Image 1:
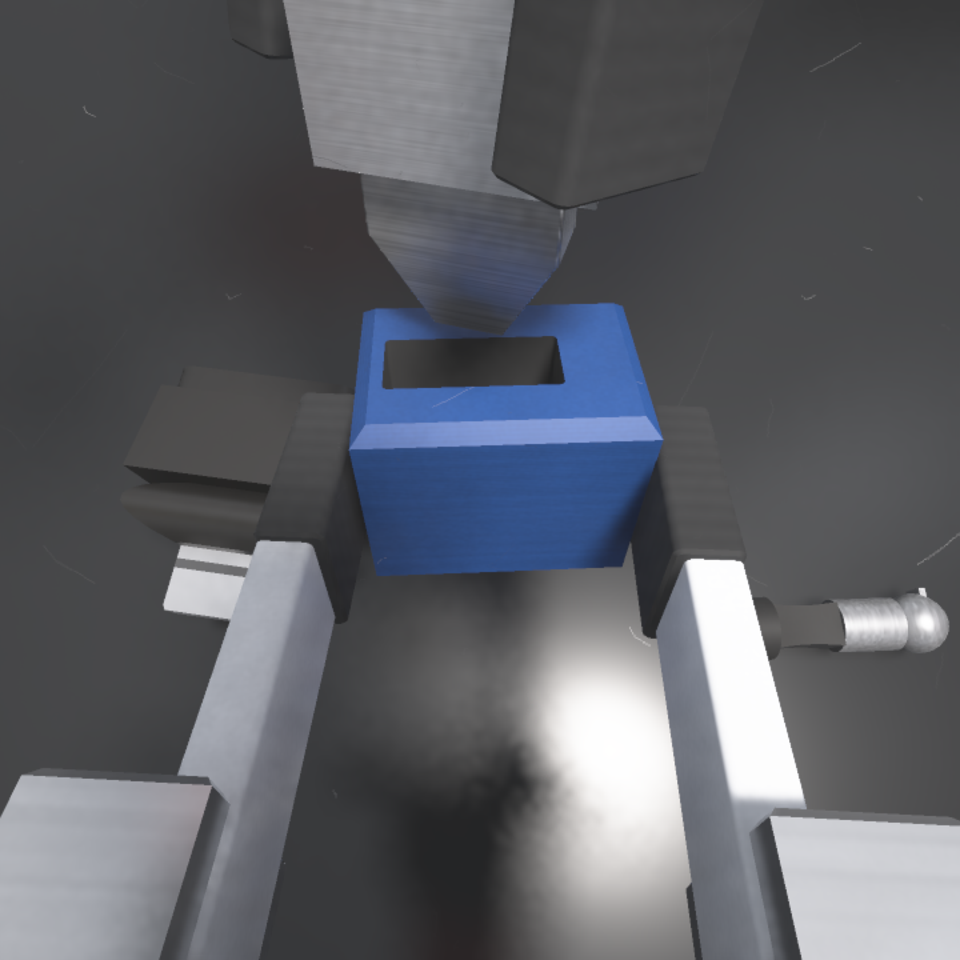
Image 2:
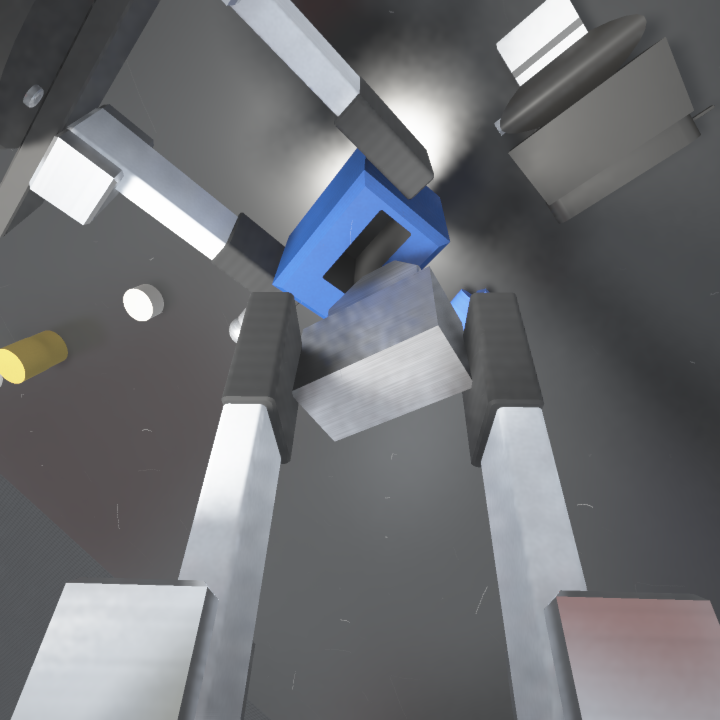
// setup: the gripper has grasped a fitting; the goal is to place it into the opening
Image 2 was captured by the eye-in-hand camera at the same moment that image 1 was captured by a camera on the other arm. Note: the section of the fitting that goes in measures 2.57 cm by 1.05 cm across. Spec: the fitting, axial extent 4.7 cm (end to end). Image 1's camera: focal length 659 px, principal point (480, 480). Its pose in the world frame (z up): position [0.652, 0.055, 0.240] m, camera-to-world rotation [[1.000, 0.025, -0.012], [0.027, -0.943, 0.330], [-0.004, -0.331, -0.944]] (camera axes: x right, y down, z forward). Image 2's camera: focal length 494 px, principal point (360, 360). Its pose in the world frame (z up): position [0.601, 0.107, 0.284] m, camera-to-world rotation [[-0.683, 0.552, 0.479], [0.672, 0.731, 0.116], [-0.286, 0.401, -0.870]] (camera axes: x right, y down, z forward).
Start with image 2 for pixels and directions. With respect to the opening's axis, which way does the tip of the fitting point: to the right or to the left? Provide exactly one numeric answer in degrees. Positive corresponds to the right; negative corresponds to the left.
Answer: 0
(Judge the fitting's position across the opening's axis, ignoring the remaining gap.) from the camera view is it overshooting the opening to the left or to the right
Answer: to the right
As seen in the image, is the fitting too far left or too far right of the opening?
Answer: Too far right
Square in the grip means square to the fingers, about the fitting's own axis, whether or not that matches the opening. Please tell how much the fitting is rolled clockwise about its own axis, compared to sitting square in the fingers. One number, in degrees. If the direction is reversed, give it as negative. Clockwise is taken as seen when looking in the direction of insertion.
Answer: -30
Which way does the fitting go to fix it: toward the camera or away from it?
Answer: Toward the camera, 4 mm.
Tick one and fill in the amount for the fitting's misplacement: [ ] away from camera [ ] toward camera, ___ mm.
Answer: Away from camera, 4 mm
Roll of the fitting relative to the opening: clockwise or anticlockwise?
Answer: Clockwise
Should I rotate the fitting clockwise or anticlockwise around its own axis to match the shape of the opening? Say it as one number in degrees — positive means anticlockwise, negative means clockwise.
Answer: +20
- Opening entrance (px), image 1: (472, 361)
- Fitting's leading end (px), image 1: (472, 320)
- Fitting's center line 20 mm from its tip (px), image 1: (471, 189)
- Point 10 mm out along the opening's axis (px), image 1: (472, 304)
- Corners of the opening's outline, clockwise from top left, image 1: (385, 340), (556, 335), (565, 384), (381, 389)
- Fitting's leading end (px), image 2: (381, 274)
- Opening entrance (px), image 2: (365, 256)
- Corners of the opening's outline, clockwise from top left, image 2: (381, 208), (412, 234), (351, 298), (321, 277)
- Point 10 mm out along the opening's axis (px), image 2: (364, 274)
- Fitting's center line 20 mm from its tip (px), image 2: (381, 315)
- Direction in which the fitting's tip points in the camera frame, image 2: [0.04, -0.63, 0.78]
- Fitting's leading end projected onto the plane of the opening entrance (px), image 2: (381, 269)
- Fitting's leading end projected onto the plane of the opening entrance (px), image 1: (472, 335)
